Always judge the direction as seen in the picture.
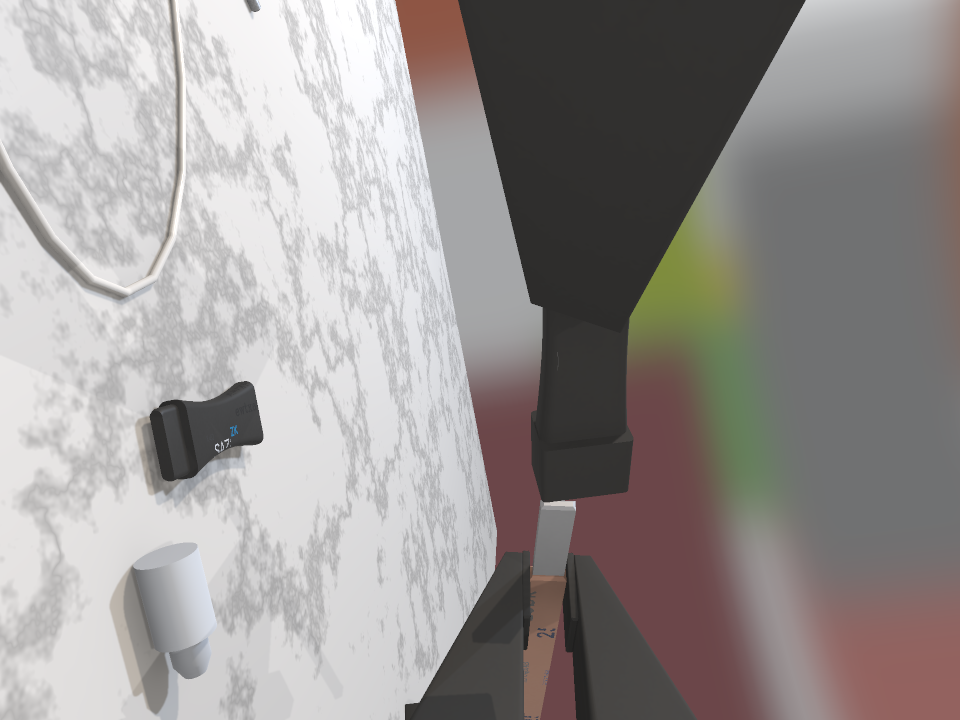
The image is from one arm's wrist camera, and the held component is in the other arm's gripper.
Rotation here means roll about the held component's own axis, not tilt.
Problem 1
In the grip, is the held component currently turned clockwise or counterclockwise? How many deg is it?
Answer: 31.2° counterclockwise
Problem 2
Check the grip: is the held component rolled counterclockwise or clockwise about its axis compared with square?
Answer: Counterclockwise
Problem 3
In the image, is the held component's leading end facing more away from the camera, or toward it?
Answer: Away
